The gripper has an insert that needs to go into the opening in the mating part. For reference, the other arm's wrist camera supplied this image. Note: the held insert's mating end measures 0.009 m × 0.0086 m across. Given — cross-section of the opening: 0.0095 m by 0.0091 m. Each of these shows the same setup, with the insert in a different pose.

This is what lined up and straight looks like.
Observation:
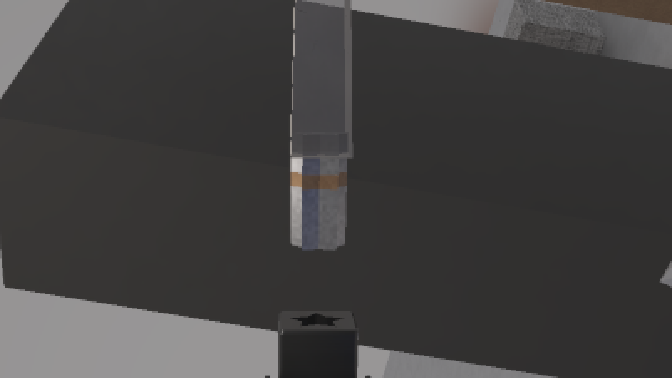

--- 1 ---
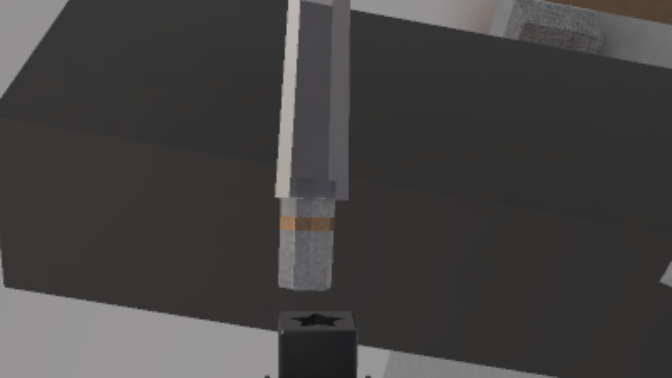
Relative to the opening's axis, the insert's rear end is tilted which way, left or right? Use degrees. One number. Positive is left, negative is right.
-1.8

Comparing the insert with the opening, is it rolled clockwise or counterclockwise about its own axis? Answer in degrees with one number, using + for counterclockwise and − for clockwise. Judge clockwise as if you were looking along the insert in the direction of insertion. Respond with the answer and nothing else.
7.6

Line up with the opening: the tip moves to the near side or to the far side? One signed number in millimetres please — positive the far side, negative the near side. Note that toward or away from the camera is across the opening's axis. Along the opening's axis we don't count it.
0

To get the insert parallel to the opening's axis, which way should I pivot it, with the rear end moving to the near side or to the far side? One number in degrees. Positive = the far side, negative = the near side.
-7.7
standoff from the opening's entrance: 5 mm

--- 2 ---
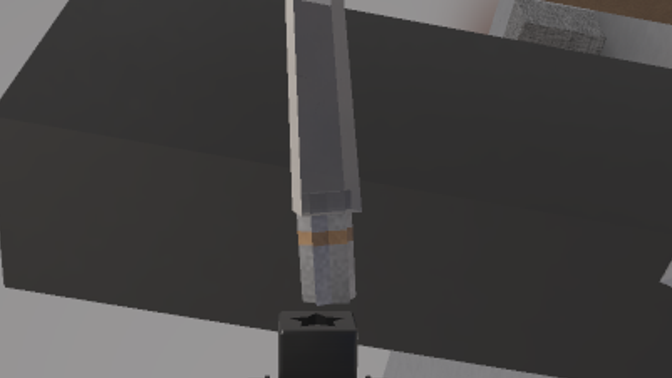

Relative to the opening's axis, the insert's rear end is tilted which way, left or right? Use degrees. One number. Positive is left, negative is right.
4.3

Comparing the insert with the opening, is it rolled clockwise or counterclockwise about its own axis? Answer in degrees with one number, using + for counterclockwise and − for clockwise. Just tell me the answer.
4.5

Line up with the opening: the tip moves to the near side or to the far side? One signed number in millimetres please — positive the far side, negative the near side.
1

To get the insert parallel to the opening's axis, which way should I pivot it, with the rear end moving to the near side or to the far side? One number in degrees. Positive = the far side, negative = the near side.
-4.5
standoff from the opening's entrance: 4 mm

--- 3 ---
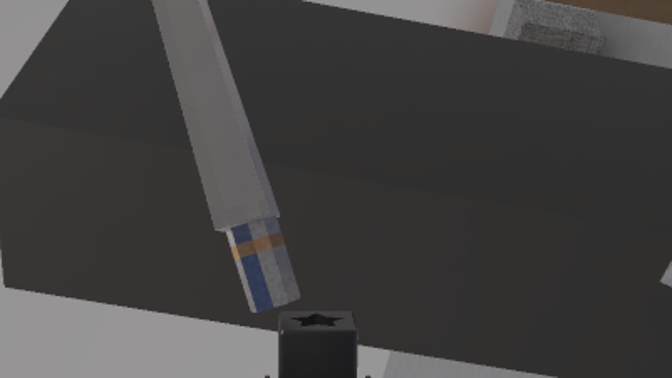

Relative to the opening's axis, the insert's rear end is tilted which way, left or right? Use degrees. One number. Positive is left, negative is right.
17.4

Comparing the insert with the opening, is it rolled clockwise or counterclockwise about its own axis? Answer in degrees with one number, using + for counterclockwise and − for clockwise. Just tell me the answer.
-3.7

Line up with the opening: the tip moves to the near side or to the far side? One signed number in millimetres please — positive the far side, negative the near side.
-3

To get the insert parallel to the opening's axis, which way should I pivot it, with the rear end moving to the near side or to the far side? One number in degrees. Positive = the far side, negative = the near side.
-11.4
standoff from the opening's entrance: 2 mm

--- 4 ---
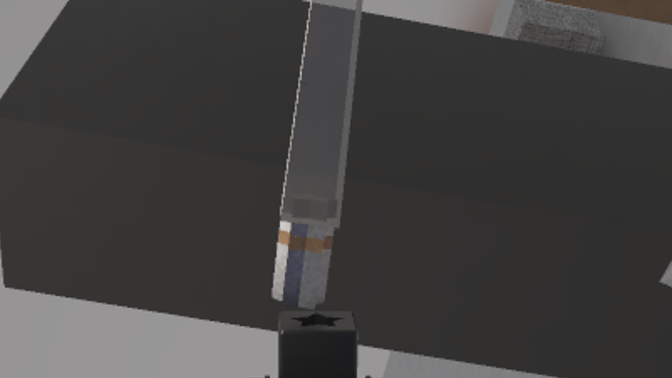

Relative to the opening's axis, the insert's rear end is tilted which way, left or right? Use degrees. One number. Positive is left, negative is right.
-6.7

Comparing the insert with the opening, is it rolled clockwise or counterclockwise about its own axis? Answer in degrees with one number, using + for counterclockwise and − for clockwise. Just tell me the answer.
-0.1

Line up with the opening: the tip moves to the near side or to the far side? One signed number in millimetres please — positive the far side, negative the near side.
-1

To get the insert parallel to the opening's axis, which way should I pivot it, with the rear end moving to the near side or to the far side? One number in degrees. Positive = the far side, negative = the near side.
0.0
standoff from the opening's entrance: 3 mm

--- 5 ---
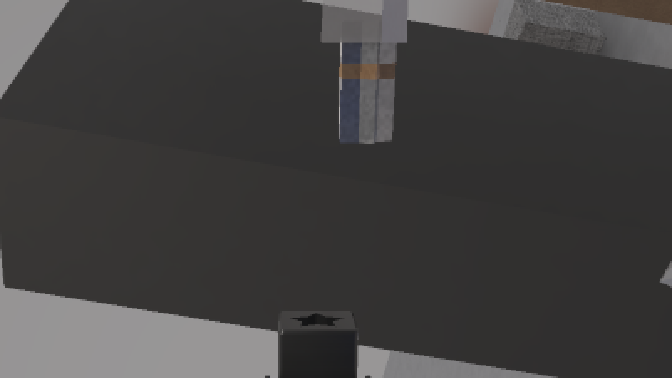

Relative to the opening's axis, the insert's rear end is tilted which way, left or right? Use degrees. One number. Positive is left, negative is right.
-0.2

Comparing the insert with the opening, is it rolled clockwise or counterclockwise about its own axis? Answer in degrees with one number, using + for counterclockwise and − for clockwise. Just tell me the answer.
-19.2

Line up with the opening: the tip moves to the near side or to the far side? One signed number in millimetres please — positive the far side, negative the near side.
-4

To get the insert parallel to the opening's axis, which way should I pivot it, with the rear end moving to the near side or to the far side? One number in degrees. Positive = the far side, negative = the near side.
2.1
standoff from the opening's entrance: 29 mm

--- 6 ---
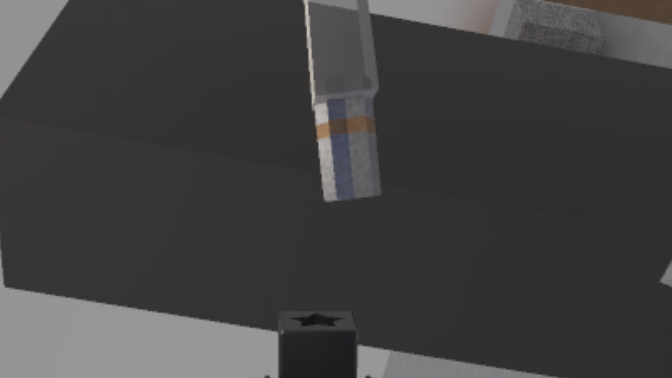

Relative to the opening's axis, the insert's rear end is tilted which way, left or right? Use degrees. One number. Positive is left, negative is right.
7.2

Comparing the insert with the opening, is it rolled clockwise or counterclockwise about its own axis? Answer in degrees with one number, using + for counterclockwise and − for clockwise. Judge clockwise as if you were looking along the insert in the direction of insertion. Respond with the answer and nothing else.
-0.1

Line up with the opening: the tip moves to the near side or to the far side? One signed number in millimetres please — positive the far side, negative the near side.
4

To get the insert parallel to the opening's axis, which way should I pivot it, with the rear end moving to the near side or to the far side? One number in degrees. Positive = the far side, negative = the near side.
-8.4
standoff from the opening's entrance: 21 mm

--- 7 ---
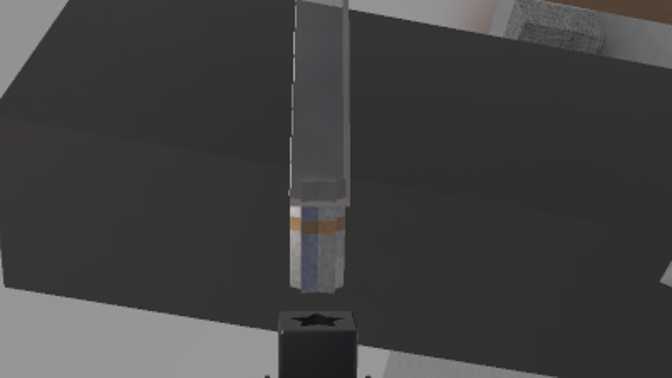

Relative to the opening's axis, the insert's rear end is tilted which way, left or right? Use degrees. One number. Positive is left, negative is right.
0.0

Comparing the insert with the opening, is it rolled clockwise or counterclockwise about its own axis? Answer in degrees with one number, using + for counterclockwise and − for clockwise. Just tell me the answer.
0.0

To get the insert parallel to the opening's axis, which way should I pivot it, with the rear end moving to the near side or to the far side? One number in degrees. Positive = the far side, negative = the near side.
0.0
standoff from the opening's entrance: 5 mm
